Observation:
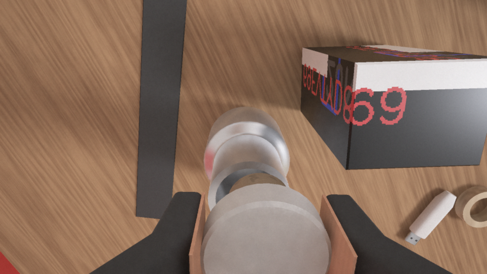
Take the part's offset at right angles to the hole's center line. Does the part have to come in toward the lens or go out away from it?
out
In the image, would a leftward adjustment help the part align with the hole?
Yes
